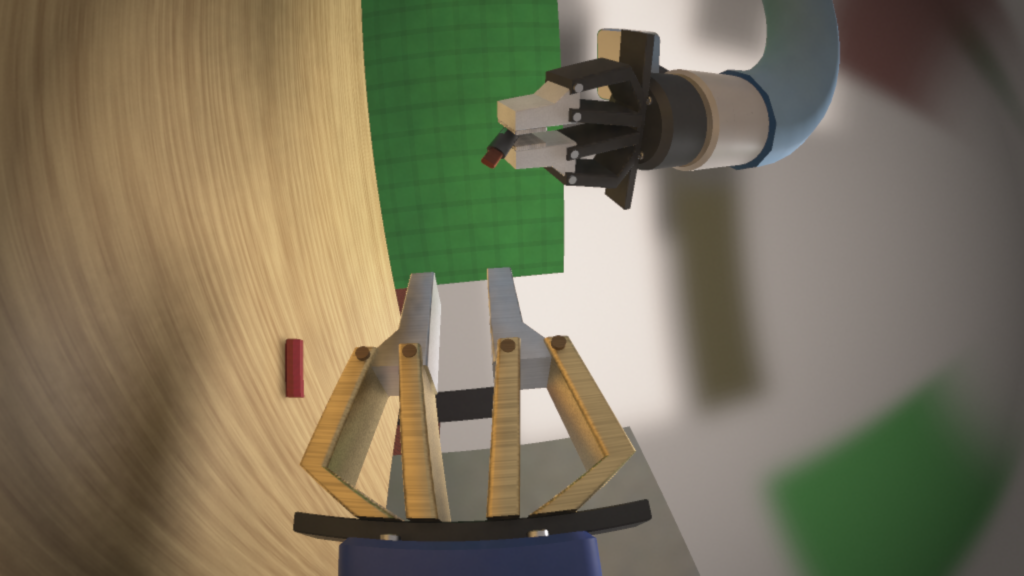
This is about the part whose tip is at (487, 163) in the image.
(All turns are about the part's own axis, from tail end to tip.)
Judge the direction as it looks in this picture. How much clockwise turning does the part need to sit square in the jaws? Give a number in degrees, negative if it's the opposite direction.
-30
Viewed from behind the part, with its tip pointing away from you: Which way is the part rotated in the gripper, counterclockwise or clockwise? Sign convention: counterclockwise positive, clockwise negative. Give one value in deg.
30
